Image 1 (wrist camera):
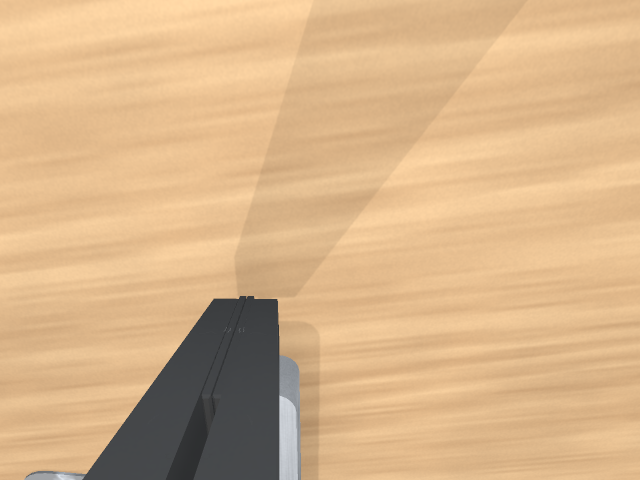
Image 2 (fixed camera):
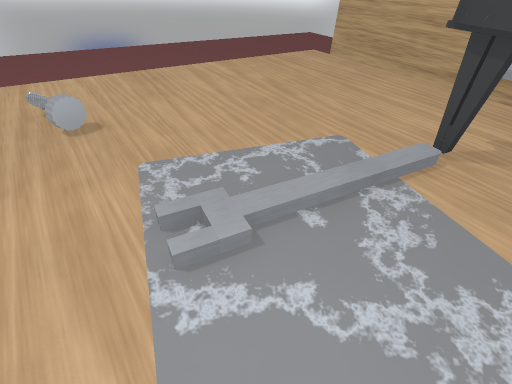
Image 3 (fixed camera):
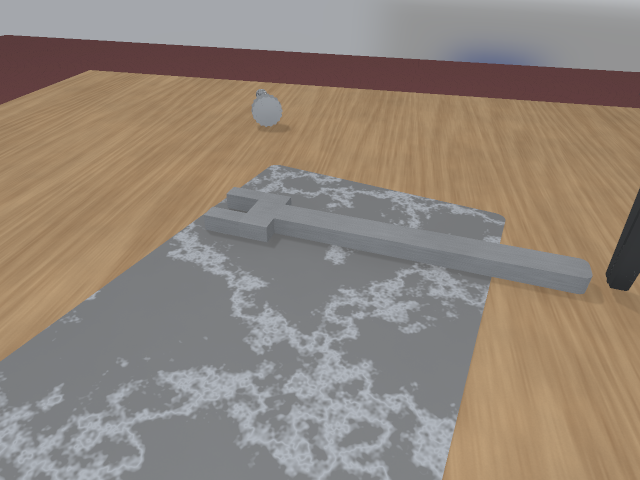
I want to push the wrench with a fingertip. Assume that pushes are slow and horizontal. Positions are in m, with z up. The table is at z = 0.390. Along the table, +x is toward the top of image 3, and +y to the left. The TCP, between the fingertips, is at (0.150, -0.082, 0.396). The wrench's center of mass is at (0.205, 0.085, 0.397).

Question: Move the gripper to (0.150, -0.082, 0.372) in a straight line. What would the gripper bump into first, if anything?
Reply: The table
